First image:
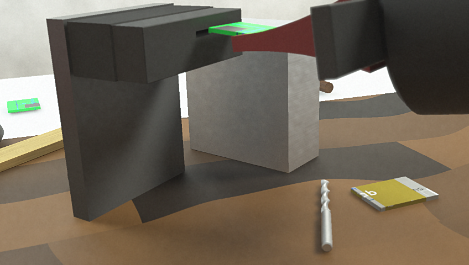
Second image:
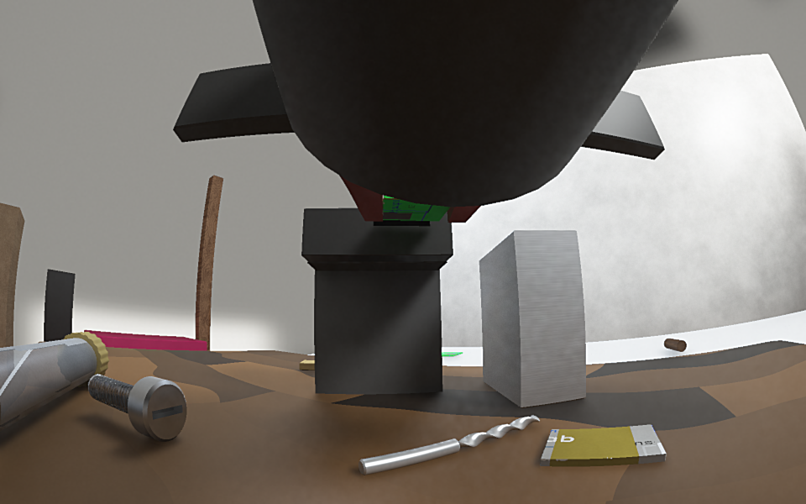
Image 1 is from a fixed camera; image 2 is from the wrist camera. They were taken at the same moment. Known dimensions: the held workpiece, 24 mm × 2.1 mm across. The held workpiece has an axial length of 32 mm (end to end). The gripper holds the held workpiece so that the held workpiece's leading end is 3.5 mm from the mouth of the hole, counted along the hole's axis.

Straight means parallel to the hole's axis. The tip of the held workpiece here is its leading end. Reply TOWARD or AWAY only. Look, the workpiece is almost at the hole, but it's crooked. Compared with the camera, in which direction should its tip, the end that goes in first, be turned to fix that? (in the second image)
TOWARD
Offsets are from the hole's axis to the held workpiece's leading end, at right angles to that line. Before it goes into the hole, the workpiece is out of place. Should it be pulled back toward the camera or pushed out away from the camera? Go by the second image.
Pulled back
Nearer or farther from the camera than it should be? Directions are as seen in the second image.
farther
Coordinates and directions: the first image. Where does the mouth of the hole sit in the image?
(213,30)
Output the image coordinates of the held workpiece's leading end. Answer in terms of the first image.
(225,27)
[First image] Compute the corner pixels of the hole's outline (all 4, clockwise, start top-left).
(195,31), (229,23), (230,29), (196,37)
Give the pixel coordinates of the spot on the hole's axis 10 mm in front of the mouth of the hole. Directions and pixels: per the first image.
(233,31)
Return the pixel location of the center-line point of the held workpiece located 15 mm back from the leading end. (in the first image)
(255,31)
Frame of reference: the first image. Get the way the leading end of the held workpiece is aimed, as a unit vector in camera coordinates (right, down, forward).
[-0.83, -0.22, 0.52]
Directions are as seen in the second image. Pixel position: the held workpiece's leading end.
(411,218)
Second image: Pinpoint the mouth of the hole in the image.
(401,223)
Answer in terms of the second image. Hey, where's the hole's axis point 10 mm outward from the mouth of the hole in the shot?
(403,216)
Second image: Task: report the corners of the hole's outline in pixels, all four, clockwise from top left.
(373,220), (429,220), (430,226), (373,226)
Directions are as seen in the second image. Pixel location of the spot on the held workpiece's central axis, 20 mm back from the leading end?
(416,205)
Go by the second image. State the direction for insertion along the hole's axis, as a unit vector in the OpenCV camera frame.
[-0.08, 0.21, 0.98]
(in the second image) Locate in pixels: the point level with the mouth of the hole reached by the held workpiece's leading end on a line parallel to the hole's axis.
(410,220)
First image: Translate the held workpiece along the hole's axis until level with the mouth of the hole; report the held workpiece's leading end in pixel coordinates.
(218,26)
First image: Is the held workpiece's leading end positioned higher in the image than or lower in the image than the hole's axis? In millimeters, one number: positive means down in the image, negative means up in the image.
-2
